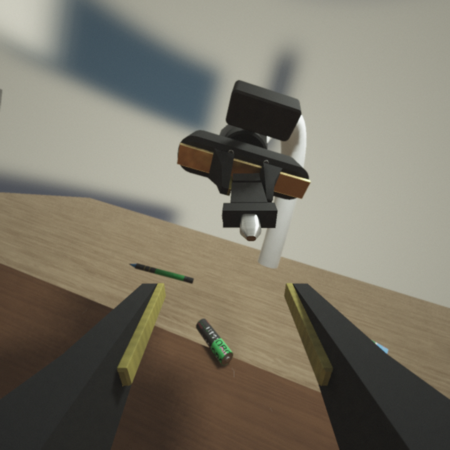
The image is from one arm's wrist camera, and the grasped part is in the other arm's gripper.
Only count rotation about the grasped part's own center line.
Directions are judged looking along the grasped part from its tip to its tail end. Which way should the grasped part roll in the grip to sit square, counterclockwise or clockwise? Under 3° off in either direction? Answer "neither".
clockwise
